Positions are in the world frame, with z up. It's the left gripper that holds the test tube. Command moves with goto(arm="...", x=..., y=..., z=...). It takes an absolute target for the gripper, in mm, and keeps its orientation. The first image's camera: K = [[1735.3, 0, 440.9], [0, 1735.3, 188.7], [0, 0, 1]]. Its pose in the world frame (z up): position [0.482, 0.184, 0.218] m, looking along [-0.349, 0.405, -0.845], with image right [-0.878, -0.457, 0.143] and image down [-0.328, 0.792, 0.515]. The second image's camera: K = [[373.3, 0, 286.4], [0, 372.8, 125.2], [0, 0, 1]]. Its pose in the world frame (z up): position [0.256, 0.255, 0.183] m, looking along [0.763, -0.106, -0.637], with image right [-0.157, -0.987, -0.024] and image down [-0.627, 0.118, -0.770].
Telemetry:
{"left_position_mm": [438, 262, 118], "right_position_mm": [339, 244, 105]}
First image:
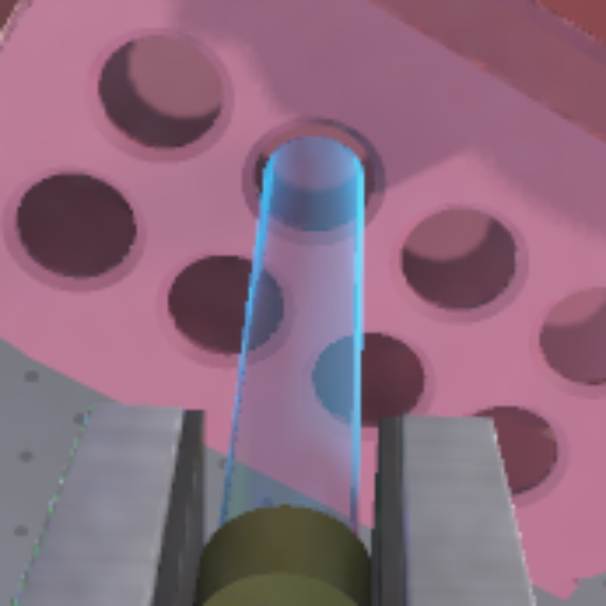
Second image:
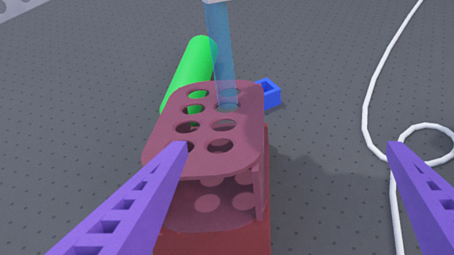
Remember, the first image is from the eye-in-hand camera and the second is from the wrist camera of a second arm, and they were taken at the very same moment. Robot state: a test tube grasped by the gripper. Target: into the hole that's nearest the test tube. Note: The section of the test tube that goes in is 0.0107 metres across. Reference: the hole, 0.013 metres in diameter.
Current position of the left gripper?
[438, 262, 118]
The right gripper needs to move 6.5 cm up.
goto(arm="right", x=339, y=244, z=170)
